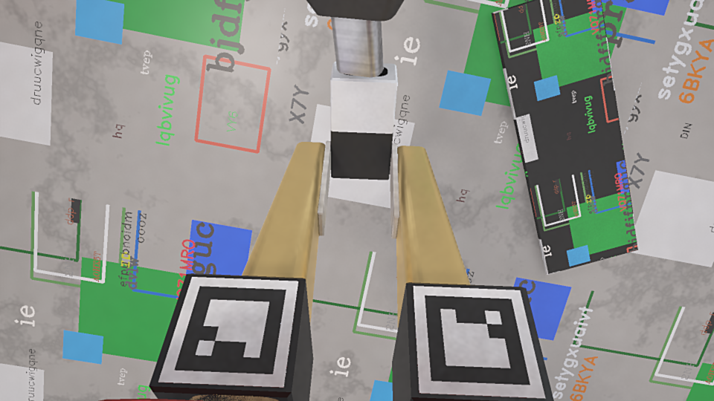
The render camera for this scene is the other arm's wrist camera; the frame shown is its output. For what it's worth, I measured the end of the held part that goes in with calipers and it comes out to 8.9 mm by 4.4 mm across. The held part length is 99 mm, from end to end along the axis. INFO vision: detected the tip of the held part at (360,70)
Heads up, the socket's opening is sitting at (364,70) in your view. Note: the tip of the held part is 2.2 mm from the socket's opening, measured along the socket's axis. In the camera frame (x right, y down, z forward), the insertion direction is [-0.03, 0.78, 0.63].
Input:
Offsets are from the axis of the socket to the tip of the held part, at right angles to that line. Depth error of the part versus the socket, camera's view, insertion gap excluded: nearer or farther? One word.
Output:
nearer

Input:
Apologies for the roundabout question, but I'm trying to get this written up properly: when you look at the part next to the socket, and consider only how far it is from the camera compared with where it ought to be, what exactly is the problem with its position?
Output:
It's too close to the camera

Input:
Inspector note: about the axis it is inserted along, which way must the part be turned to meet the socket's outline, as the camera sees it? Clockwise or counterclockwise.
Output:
counterclockwise

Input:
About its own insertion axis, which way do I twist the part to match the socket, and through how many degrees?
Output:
Counterclockwise, through 24 degrees.

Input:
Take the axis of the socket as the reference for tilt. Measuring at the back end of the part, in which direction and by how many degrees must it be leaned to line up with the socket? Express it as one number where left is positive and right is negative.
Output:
-6°

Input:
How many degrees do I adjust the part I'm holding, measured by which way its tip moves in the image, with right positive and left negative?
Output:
-6°

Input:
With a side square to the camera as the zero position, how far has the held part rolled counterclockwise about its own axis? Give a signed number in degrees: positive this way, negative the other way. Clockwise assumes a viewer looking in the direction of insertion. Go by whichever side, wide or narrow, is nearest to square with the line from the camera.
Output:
-27
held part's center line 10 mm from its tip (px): (355,17)
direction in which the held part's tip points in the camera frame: [0.08, 0.75, 0.65]
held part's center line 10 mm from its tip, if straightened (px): (362,17)
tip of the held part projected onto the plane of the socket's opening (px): (359,81)
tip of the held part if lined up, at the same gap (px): (364,60)
